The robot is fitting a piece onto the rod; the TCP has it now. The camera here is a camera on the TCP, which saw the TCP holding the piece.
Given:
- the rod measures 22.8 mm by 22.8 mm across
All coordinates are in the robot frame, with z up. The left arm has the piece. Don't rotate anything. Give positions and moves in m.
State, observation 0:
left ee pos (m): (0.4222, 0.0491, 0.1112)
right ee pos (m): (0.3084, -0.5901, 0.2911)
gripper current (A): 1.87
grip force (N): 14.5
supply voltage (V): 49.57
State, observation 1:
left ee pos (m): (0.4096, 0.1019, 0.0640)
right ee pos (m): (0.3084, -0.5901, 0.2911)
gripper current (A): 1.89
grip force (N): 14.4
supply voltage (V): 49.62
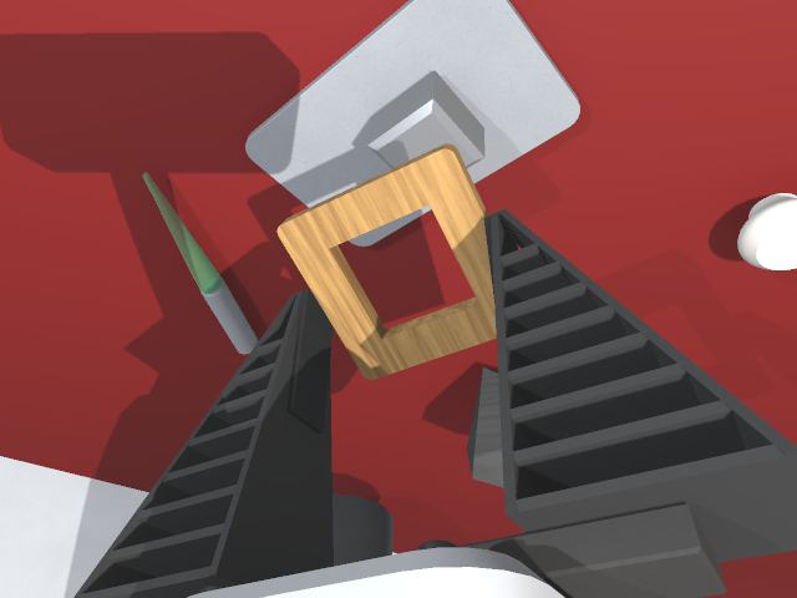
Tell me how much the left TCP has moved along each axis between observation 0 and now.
(-0.0126, 0.0528, -0.0472)
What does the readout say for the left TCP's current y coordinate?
0.1019 m
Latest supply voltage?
49.62 V
